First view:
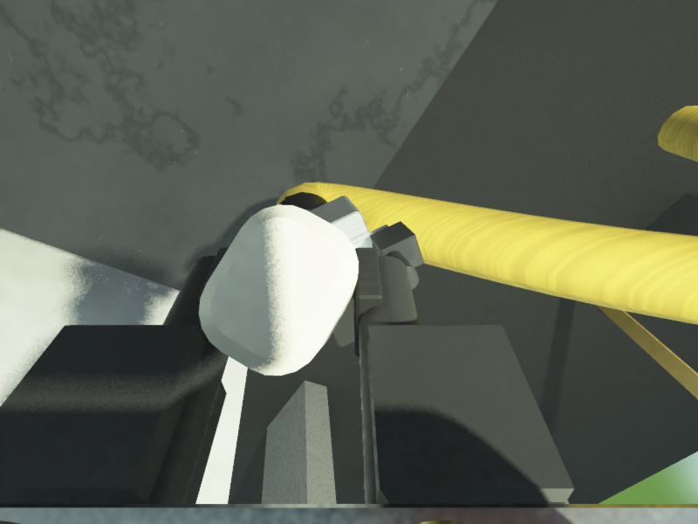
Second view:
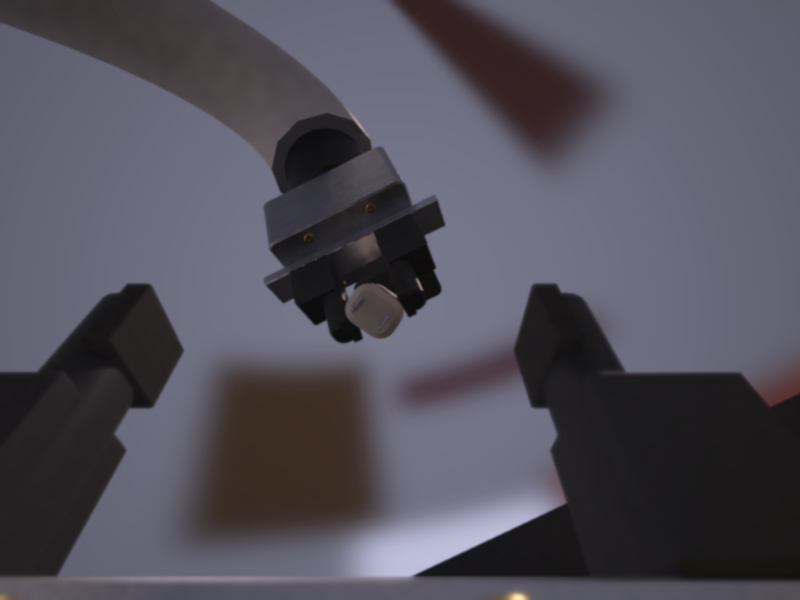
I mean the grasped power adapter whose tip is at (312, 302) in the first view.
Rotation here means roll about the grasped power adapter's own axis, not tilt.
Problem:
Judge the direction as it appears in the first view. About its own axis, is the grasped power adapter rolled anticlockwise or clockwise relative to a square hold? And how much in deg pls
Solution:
clockwise, 29.7°
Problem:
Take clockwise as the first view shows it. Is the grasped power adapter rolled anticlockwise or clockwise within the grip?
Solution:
clockwise
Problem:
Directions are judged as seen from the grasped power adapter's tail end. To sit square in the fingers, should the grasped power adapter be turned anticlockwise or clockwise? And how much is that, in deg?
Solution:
anticlockwise, 29.7°
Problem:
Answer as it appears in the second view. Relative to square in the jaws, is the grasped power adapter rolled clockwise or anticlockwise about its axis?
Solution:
anticlockwise
